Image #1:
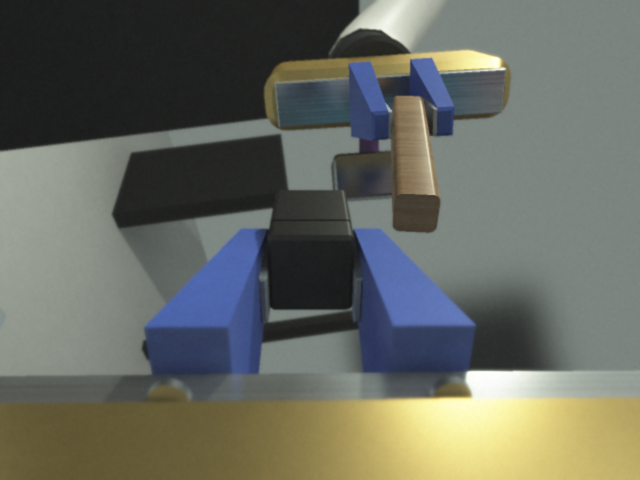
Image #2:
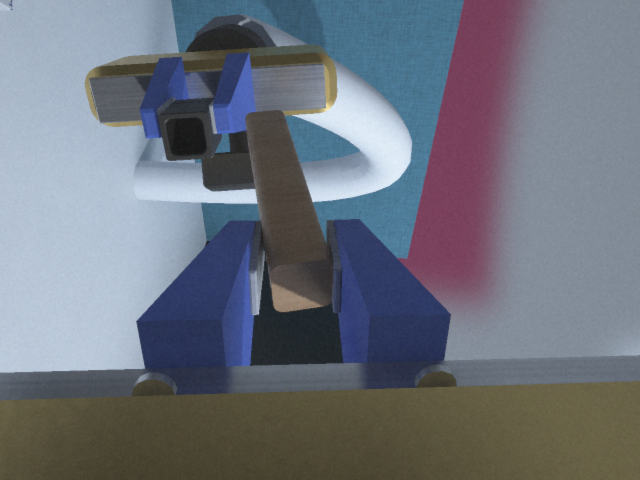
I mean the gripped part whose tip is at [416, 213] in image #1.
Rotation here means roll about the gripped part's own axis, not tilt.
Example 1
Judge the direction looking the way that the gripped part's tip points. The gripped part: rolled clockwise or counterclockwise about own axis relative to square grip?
counterclockwise
